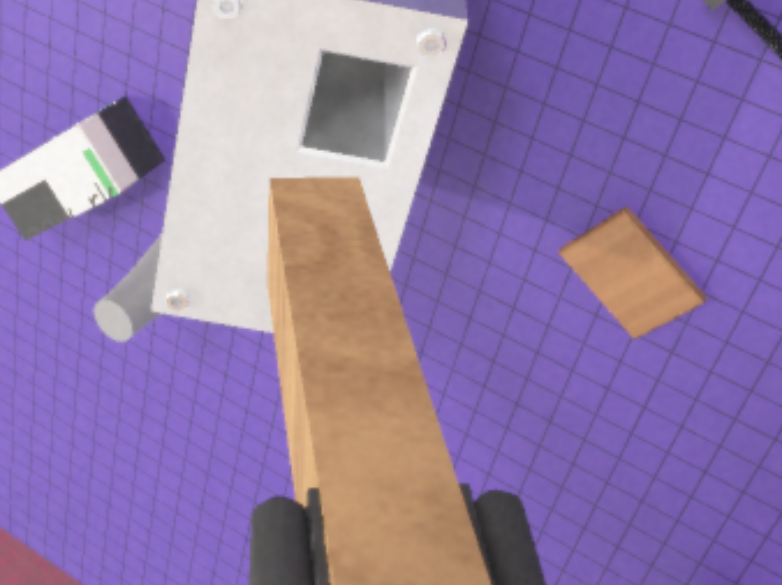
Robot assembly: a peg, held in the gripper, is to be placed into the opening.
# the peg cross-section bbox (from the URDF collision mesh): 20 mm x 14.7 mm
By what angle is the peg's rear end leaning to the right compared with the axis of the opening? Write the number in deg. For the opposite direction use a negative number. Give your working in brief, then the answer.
Tip at (312, 230)
50 mm back along its center line: (351, 410)
If it were straight, that would be at (294, 464)
The difference has a component of 53.6 px to the right
At about 7.66 px/mm, that's 53.6 / 7.66 = 7.0 mm
Its rear end leans asin(7.0 / 50) = 8° that way, so its tip points to the left
Answer: 8
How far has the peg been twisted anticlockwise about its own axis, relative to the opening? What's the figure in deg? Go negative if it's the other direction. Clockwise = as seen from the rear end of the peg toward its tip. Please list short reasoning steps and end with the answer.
Across its tip, its midline runs from (270, 231) to (353, 229)
Matched to the opening, that would run from (271, 225) to (352, 235)
So it's rolled about 9° anticlockwise
Answer: 9
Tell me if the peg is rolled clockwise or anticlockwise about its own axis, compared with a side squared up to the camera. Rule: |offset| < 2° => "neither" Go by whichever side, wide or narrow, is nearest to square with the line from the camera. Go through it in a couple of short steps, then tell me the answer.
Across its tip, its midline runs from (270, 231) to (353, 229)
Square to the camera, that would run from (271, 239) to (352, 221)
So it's rolled about 13° clockwise
Answer: clockwise
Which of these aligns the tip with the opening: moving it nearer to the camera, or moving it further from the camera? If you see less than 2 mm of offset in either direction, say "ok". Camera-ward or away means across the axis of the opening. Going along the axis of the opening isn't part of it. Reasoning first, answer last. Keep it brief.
Tip at (312, 230), opening at (355, 110)
Gap along the axis ≈ 39.2 mm
Pushed straight in, it lands at (321, 104)
Its miss has a component of 5.0 px nearer to the camera
Scale that way ≈ 4.36 px/mm
Offset = 5.0 / 4.36 = 1.1 mm
Answer: ok
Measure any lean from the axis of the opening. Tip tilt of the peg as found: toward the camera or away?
As found, the tip is tilted 11° away from the camera.
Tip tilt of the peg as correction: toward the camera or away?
As correction, the tip should be tilted 11° toward the camera.
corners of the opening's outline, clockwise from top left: (323, 53), (412, 70), (385, 164), (301, 149)
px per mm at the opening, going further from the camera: 4.3
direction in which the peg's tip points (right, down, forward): [-0.06, -0.43, 0.90]
